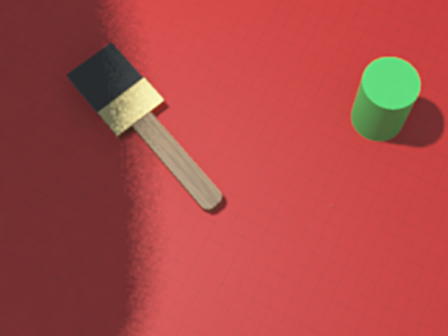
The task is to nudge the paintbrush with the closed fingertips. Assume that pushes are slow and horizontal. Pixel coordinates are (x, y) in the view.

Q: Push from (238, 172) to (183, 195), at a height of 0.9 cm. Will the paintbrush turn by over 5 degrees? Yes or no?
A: Yes
